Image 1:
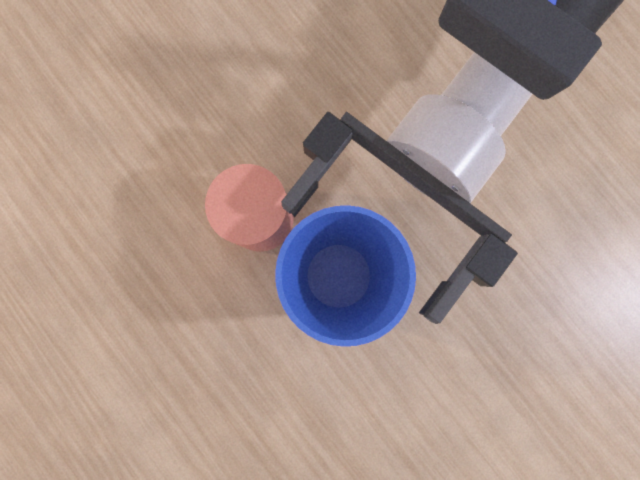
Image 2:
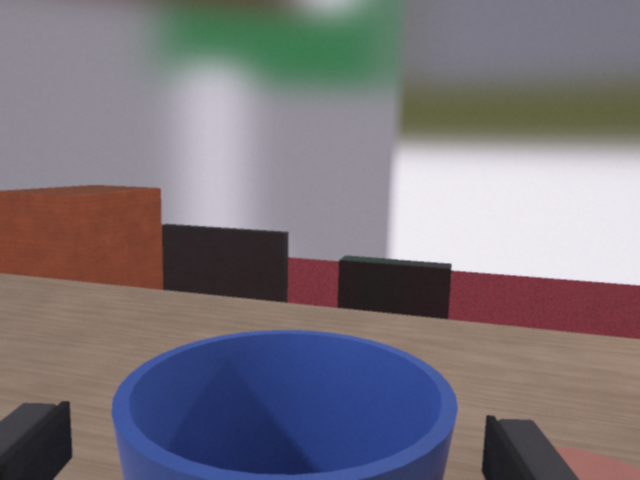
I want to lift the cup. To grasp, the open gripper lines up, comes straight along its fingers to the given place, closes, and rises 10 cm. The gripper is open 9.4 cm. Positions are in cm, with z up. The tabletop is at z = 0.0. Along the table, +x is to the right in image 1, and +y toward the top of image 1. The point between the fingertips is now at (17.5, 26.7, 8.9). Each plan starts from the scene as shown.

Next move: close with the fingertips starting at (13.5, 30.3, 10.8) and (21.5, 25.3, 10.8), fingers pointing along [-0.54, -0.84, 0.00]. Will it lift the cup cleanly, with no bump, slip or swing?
No

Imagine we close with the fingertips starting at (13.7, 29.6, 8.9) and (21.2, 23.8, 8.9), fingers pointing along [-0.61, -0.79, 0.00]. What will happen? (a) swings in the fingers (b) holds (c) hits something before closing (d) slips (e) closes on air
b

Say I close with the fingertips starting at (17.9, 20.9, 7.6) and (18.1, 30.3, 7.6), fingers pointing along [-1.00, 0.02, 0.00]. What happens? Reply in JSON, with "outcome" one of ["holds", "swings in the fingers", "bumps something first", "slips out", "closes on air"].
{"outcome": "holds"}

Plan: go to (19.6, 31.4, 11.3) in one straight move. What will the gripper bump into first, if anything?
Nothing
